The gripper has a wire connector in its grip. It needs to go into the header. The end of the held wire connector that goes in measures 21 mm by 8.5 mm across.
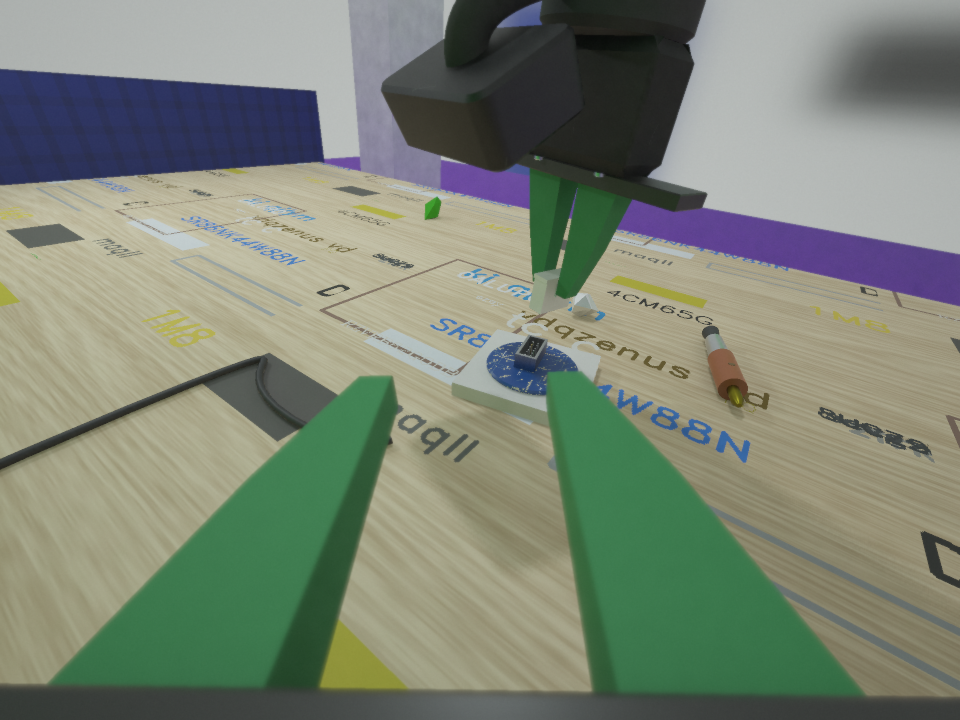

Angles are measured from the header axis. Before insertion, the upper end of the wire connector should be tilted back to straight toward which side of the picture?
Left
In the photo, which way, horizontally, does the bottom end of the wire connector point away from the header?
Left
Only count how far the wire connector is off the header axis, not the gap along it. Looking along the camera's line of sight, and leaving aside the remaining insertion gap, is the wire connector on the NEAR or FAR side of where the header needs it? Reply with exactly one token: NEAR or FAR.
FAR
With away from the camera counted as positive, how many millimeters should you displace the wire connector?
-3.6 mm
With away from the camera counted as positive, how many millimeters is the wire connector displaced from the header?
3.6 mm
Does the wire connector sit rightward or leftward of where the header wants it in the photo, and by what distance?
Rightward, 5.1 mm
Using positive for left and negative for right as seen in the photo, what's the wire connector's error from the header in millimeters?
-5.1 mm
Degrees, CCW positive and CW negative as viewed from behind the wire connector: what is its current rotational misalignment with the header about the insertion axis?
-29°
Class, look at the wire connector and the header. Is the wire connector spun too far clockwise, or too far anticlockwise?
clockwise
